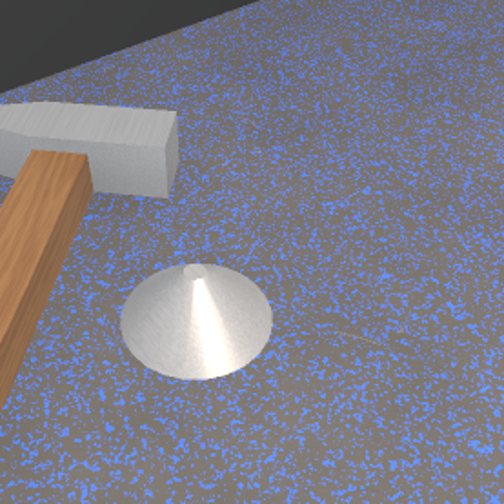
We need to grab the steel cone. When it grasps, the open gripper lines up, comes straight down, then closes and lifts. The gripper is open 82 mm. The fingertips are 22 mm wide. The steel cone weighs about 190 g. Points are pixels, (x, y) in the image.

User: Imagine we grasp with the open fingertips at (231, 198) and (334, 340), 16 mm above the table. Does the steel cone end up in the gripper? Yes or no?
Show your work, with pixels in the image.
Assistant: Way in: clear.
Between the pads: nothing. They close 9 mm short of it.
Answer: No
